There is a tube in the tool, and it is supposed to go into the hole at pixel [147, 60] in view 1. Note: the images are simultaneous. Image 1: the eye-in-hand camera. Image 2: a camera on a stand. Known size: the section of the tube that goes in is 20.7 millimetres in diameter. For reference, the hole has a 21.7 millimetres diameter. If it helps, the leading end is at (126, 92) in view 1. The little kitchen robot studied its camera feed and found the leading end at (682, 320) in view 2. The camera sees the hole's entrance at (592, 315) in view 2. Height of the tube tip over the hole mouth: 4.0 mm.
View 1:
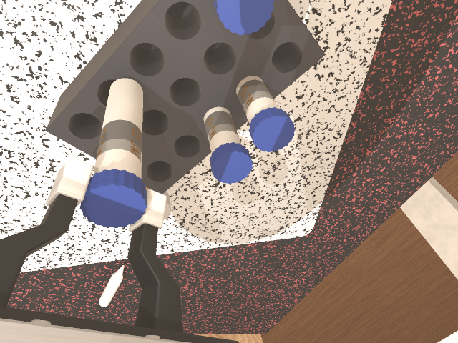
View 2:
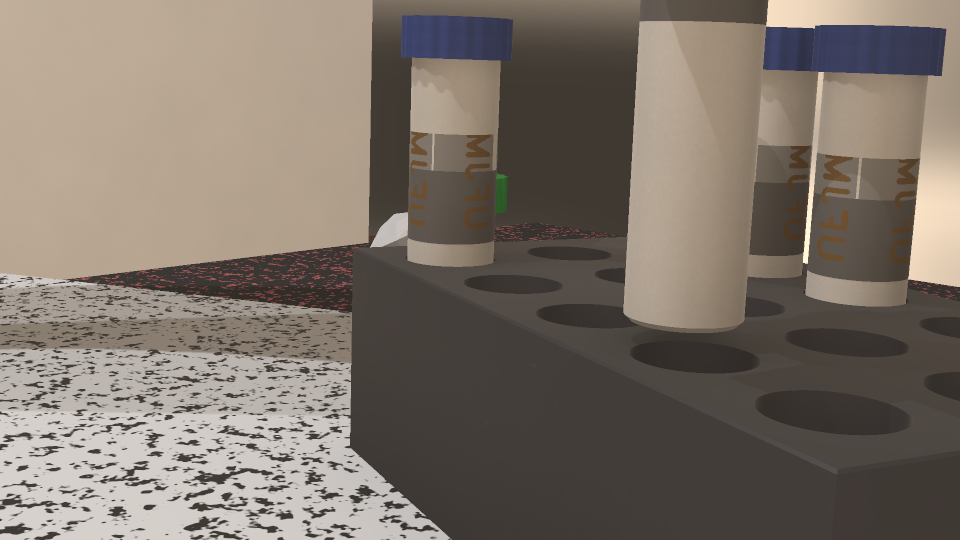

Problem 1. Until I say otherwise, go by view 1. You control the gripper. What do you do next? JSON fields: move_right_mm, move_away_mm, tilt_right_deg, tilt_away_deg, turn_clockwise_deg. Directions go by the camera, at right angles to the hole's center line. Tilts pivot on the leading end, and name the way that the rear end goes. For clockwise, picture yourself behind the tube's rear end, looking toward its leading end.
{"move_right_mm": 11.2, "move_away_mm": -22.0, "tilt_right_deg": 0, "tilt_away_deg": 0, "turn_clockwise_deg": 0}
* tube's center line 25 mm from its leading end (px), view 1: (124, 111)
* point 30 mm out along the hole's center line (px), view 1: (147, 81)
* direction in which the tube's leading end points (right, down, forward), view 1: [-0.20, -0.63, 0.75]
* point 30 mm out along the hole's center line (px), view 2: (600, 158)
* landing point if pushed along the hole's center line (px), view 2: (681, 343)
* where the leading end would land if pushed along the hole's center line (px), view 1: (127, 89)
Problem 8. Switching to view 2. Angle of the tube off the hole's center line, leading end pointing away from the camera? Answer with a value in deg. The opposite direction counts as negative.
0
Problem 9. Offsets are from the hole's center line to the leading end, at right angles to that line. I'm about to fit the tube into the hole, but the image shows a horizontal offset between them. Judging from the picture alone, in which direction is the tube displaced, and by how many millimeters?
Right, 16 mm.
